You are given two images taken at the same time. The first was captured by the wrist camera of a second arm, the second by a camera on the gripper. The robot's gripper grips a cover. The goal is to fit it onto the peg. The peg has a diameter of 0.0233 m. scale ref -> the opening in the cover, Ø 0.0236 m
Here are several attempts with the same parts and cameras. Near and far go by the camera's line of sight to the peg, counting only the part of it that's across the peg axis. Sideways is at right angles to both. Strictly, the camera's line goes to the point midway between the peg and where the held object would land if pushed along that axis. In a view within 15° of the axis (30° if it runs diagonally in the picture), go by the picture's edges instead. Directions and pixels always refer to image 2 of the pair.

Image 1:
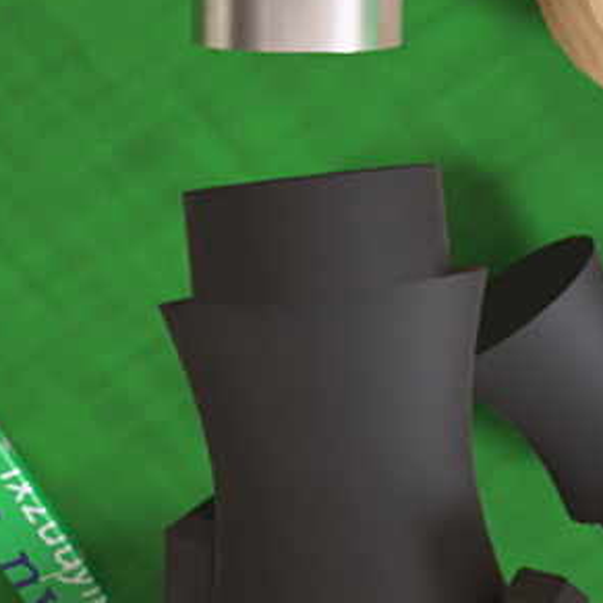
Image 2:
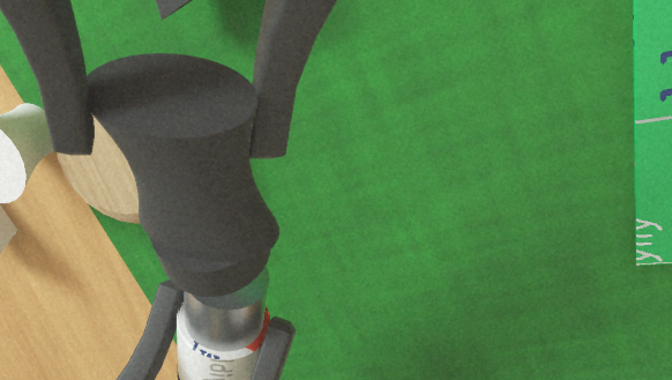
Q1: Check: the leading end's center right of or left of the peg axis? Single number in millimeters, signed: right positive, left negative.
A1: -3.3
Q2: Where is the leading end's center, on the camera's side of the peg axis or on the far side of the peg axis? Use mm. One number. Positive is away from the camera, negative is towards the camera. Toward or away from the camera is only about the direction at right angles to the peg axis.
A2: -3.4
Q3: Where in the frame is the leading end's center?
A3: (215, 248)
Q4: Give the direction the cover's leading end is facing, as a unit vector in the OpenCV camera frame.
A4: [0.19, 0.53, 0.83]

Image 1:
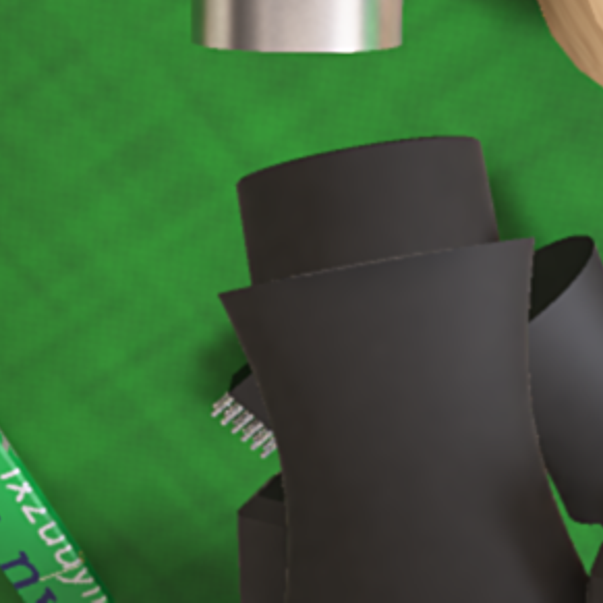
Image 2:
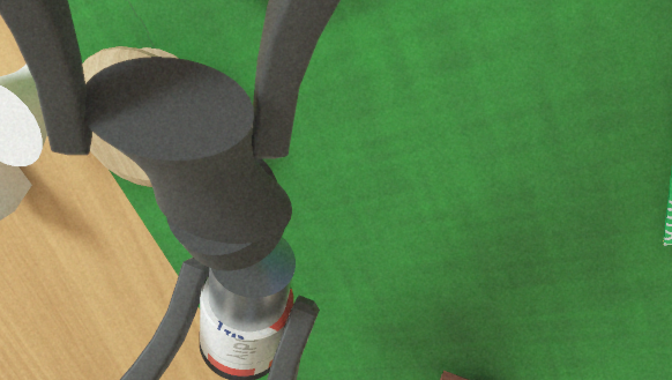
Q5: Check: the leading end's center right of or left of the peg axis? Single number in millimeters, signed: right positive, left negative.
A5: -6.5
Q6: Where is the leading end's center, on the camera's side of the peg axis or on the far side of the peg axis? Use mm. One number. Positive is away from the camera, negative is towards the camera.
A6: 2.8
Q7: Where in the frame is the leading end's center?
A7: (232, 219)
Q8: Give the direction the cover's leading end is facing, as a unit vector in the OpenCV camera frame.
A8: [0.28, 0.33, 0.90]

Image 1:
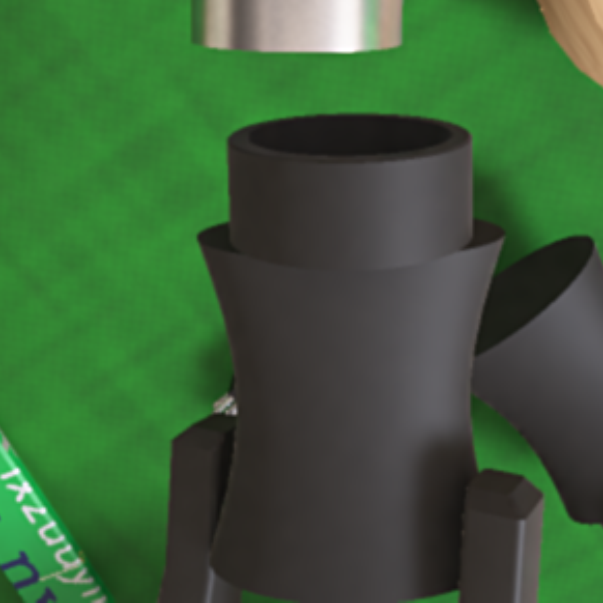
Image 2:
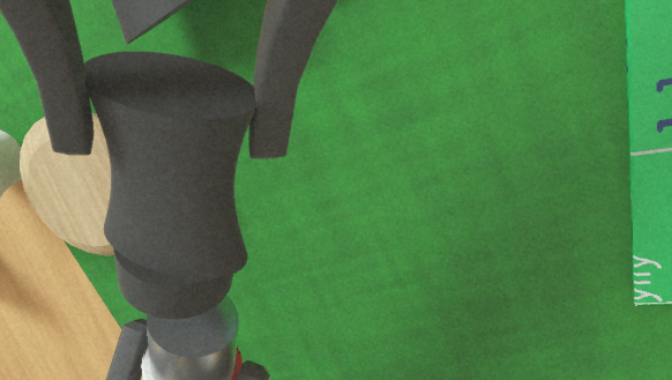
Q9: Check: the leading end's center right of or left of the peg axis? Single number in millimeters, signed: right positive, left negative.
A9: -4.2
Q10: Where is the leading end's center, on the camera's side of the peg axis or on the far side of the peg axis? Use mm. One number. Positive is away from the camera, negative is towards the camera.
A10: 5.1
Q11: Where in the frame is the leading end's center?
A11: (175, 275)
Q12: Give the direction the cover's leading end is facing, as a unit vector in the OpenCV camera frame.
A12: [-0.01, 0.70, 0.71]

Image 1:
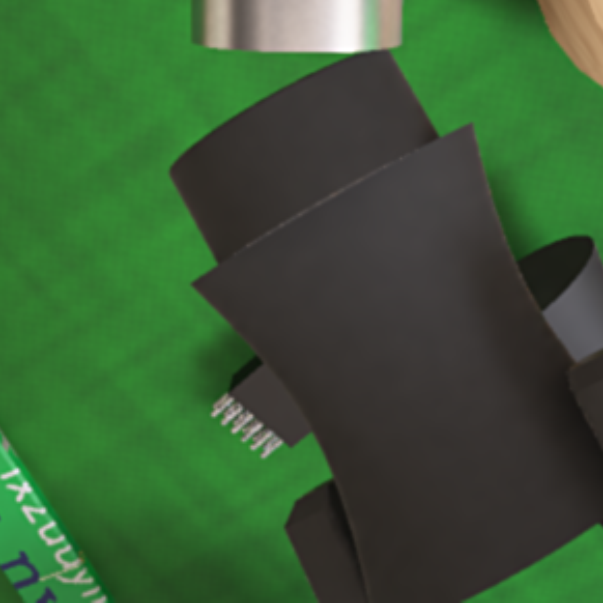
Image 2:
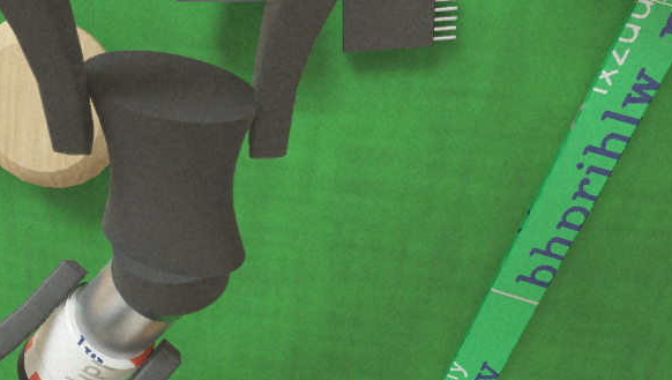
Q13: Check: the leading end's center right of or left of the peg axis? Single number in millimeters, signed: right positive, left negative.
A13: 1.8
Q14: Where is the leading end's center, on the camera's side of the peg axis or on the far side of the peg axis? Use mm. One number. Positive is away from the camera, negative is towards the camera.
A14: -0.3
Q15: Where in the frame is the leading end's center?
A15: (173, 271)
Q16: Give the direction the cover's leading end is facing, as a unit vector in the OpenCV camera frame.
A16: [-0.02, 0.68, 0.74]
